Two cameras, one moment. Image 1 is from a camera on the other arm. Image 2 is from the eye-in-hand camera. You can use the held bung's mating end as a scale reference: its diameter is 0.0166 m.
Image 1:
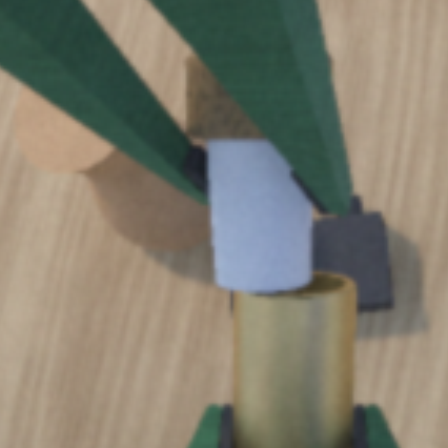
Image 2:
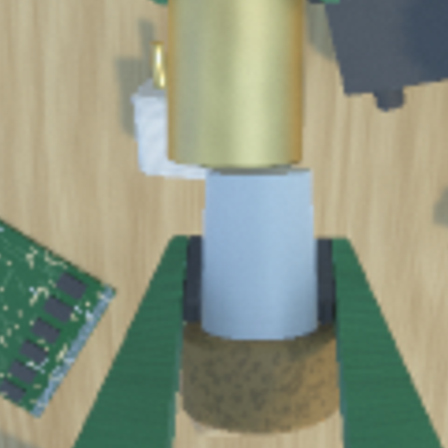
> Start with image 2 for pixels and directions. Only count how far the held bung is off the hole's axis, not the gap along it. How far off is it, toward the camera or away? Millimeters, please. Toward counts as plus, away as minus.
+4.7 mm
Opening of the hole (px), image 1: (295, 282)
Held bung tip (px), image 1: (263, 280)
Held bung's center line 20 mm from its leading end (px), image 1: (260, 157)
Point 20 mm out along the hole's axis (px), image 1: (296, 161)
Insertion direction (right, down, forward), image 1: [-0.01, 1.00, -0.03]
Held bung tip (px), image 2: (258, 170)
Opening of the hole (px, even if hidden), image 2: (234, 160)
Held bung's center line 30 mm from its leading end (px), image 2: (260, 367)
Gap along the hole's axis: 0.9 mm
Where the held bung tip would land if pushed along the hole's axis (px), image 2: (258, 164)
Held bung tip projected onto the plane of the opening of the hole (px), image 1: (263, 285)
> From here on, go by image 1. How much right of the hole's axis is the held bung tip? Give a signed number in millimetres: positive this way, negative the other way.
-5.2
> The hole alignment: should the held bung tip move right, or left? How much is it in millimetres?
Right, 5.2 mm
